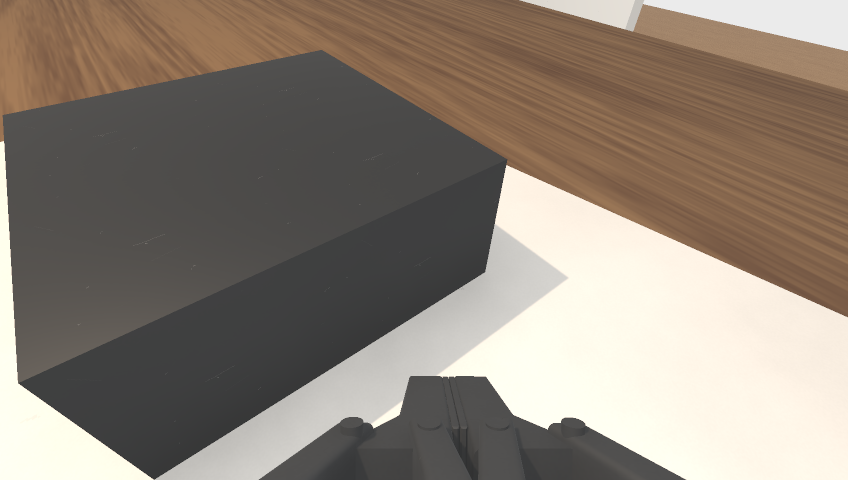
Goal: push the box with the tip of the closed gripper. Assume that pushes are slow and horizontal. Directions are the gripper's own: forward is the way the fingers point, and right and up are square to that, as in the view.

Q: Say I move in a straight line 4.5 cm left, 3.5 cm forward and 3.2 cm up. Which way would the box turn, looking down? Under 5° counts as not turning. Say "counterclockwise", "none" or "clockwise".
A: none
